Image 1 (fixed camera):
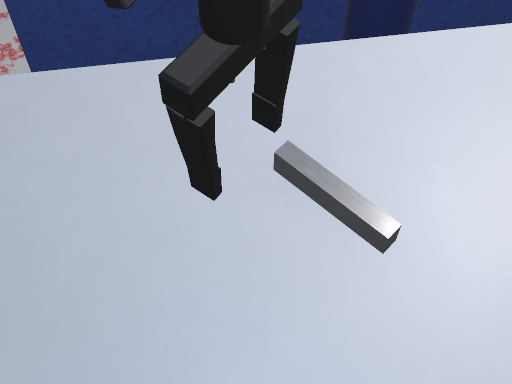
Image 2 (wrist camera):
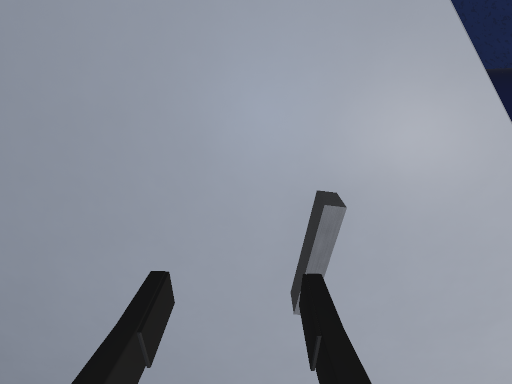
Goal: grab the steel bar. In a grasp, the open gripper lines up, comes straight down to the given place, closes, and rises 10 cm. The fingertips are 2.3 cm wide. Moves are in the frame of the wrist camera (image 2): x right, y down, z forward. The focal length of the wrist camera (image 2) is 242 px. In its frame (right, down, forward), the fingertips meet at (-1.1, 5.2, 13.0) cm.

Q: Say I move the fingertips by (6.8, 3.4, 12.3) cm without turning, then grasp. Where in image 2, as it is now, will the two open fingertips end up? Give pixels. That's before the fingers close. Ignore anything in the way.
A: (277, 273) and (343, 274)

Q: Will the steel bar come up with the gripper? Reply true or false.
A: true

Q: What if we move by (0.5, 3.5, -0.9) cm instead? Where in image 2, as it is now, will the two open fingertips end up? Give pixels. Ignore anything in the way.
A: (175, 363) and (313, 366)

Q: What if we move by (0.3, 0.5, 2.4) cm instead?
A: (190, 280) and (298, 282)
